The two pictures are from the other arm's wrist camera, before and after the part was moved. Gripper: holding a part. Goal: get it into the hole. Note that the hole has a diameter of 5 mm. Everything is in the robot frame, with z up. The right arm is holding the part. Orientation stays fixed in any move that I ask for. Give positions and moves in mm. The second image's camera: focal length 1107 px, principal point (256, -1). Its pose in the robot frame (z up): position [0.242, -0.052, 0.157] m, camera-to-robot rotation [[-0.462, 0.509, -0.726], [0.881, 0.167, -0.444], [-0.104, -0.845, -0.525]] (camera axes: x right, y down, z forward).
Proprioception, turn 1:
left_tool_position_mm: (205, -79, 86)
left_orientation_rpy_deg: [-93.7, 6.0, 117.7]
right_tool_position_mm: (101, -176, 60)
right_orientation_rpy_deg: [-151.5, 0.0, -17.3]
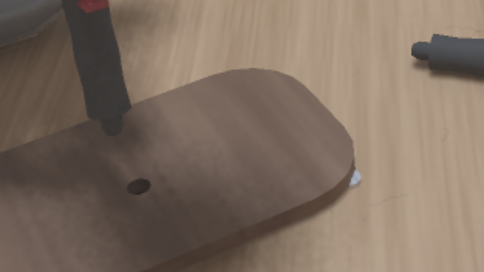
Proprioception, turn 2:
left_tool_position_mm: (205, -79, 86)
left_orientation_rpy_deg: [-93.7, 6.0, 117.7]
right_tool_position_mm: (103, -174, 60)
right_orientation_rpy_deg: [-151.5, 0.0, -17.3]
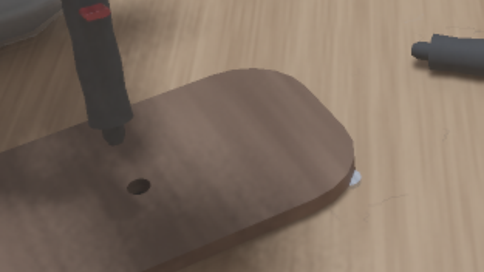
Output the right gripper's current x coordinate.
103 mm
